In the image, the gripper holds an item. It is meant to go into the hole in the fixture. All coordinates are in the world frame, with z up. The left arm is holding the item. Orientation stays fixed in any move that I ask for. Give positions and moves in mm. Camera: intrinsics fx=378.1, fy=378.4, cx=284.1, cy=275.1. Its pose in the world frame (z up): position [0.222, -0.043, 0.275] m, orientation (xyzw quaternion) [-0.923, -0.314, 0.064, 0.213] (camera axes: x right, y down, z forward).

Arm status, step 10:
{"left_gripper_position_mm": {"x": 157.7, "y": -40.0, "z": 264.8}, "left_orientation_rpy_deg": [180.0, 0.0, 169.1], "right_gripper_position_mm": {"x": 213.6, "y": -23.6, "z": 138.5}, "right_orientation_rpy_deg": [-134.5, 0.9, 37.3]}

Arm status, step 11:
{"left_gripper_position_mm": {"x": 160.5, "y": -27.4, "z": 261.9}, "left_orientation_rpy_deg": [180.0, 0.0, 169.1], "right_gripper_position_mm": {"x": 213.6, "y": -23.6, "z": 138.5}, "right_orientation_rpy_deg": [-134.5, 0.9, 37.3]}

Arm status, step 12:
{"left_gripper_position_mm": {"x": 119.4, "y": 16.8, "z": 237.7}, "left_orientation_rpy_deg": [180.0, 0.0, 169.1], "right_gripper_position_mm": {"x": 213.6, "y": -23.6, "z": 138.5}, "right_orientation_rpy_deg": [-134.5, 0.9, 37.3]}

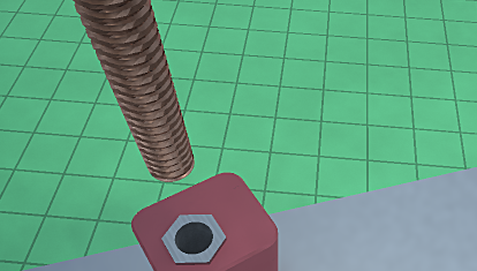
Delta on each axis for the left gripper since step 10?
{"x": -38.3, "y": 56.8, "z": -27.1}

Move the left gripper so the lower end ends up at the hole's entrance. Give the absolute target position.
{"x": 118.6, "y": 14.8, "z": 181.3}

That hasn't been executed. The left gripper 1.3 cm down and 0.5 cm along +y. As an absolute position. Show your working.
Now at {"x": 119.4, "y": 16.8, "z": 237.7}
Move by {"x": 0.0, "y": 5.0, "z": -13.0}
x: 119.4 + 0.0 = 119.4
y: 16.8 + 5.0 = 21.8
z: 237.7 - 13.0 = 224.7
=> {"x": 119.4, "y": 21.8, "z": 224.7}
